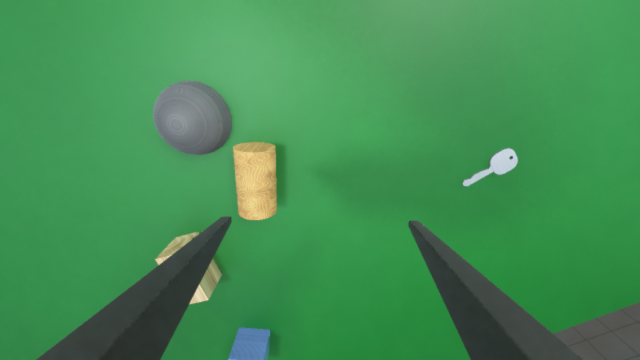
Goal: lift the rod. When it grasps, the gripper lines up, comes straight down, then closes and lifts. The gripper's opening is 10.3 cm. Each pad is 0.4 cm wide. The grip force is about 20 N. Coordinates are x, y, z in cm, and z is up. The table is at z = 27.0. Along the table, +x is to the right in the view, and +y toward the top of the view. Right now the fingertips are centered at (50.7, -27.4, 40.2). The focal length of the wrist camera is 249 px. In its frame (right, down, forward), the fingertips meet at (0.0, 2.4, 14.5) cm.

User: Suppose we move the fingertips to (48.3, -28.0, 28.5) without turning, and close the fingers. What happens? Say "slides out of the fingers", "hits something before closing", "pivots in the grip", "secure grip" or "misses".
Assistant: hits something before closing
